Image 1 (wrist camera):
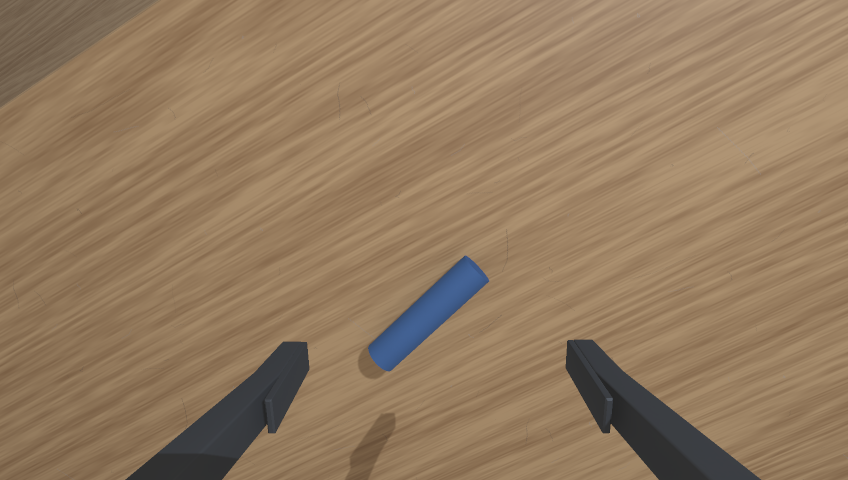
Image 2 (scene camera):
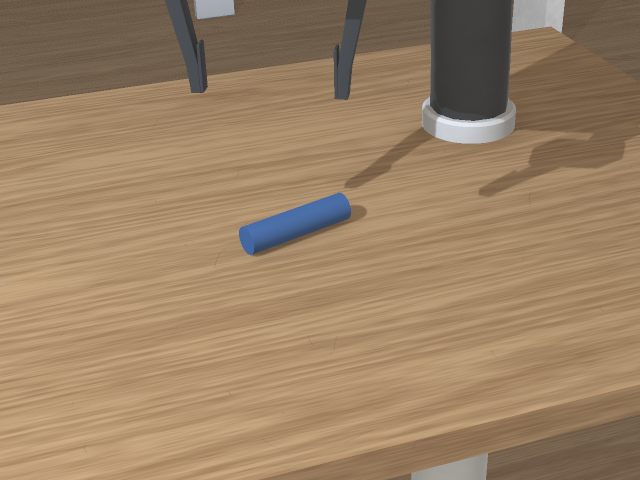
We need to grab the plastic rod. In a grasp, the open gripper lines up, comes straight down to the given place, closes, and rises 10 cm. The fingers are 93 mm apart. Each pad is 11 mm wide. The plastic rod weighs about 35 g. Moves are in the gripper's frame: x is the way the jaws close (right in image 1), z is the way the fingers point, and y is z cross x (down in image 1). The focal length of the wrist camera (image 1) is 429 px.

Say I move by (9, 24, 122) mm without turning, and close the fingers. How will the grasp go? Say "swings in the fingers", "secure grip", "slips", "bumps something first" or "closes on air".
slips
